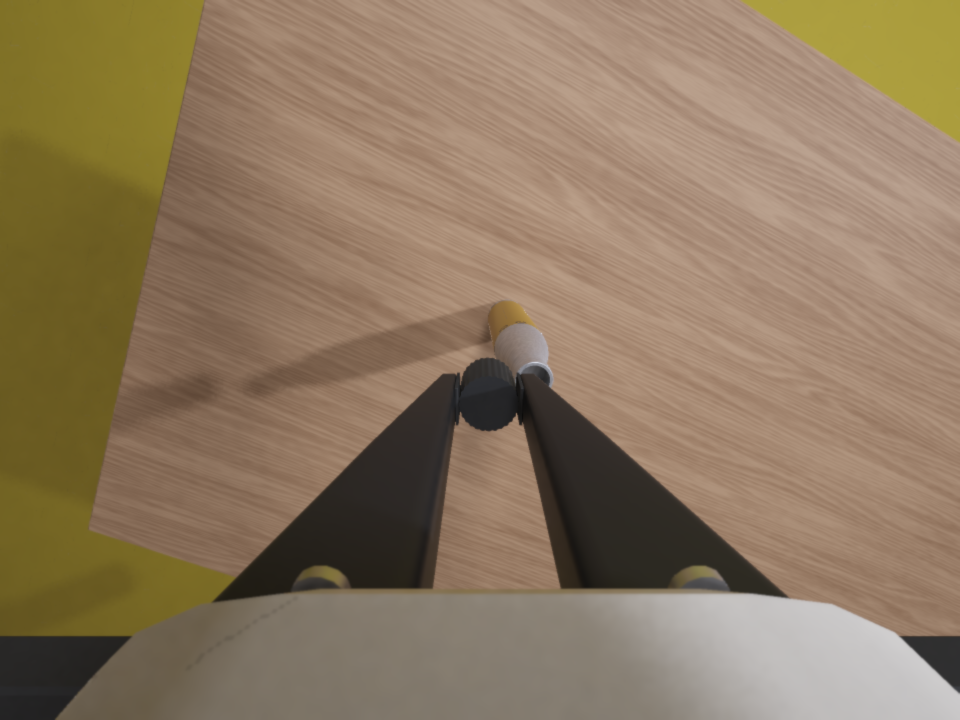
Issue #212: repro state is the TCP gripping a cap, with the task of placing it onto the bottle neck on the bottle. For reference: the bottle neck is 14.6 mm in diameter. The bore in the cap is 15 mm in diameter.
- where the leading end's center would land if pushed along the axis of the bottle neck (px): (486, 374)
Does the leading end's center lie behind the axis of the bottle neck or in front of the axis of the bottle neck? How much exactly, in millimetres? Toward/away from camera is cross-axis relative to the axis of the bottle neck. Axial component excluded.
7.5 mm in front
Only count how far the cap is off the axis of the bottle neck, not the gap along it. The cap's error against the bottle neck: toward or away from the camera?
Toward
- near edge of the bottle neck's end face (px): (529, 362)
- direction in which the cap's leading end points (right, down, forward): [0.00, -0.30, 0.95]
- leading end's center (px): (487, 382)
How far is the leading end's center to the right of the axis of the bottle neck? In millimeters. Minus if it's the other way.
-16.4
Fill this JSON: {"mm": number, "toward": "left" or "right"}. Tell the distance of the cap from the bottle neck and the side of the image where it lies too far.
{"mm": 16.4, "toward": "left"}
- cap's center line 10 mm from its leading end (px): (488, 393)
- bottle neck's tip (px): (534, 380)
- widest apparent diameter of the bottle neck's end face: 39 px
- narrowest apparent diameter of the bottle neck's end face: 36 px
